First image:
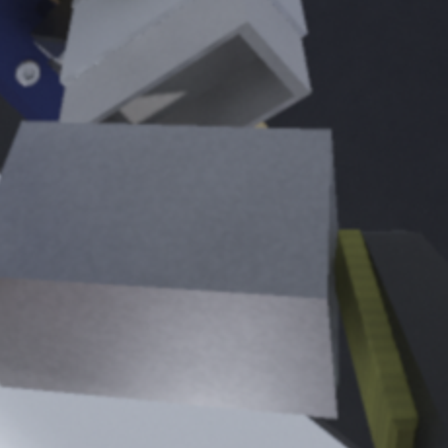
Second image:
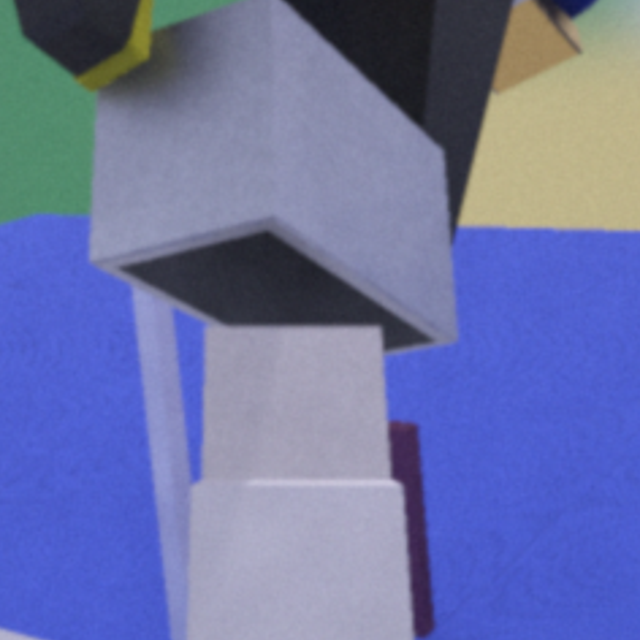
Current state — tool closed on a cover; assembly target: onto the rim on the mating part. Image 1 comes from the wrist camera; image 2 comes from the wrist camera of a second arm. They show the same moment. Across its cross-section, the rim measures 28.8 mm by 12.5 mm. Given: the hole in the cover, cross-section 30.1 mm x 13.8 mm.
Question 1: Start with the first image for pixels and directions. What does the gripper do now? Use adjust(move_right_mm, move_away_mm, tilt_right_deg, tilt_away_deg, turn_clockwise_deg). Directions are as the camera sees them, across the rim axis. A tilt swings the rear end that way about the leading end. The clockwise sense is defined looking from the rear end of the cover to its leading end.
adjust(-0.1, -0.1, 8, -6, -31)

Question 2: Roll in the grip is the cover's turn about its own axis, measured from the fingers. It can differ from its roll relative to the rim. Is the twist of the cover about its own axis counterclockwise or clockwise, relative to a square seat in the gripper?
counterclockwise
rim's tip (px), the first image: (180, 118)
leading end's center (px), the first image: (181, 179)
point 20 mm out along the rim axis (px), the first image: (179, 250)
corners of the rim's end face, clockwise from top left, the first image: (55, 143), (247, 21), (311, 92), (120, 207)
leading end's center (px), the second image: (288, 307)
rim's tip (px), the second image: (288, 416)
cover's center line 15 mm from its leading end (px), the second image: (284, 148)
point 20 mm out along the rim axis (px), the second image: (284, 209)
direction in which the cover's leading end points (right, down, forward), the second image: [0.01, 0.90, -0.44]
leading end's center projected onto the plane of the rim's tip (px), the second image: (290, 416)
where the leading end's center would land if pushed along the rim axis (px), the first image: (181, 119)
